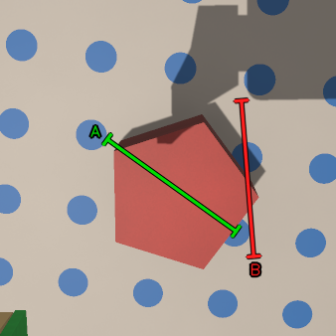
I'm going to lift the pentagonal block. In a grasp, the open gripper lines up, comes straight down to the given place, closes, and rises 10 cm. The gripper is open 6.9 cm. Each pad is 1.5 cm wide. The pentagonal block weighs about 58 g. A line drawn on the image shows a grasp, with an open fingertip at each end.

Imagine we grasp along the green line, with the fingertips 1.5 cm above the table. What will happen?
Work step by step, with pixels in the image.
Open fingertips: (107, 139) and (235, 231)
Way in: clear.
The fingers overlap it by 0.9 cm from their tips.
Width at the pads: 5.9 cm
Once gripped, the pads press on it head-on.
Weight: about 58 g
Center of mass: (179, 189), 0.3 cm horizontally from the middle of where it's gripped
The pads can hold that.
Answer: It's held firmly, and lifts cleanly.
